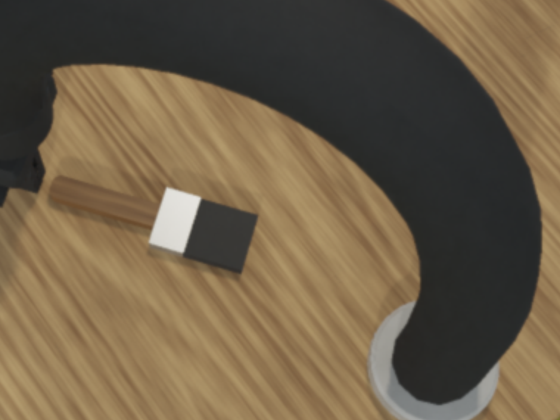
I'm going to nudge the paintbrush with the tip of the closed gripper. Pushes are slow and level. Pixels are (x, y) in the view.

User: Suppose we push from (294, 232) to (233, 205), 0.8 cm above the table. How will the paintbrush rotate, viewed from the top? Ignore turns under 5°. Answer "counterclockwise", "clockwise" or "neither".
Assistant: counterclockwise
